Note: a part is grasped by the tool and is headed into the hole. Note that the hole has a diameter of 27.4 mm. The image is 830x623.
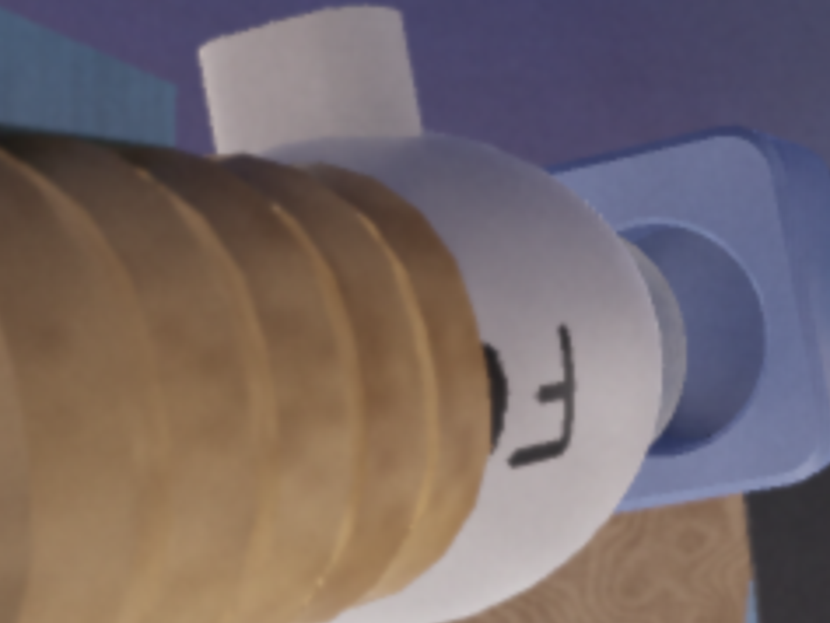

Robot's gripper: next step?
It's lined up and straight, so push it straight in.

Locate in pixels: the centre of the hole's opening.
(654, 337)

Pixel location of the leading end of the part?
(566, 350)

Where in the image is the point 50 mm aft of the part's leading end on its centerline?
(303, 390)

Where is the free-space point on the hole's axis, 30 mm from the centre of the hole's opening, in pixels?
(560, 351)

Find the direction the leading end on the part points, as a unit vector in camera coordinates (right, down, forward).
[0.27, -0.01, 0.96]

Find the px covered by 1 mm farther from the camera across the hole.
7.9

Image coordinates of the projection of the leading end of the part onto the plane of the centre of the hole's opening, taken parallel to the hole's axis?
(653, 337)
